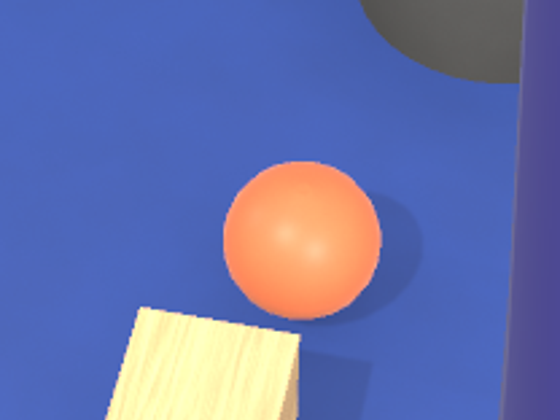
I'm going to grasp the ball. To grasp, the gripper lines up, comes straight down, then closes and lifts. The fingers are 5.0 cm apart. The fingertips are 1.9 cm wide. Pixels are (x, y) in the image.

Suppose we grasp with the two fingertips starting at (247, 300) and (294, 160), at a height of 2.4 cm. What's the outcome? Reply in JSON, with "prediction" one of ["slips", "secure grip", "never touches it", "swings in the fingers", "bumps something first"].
{"prediction": "secure grip"}
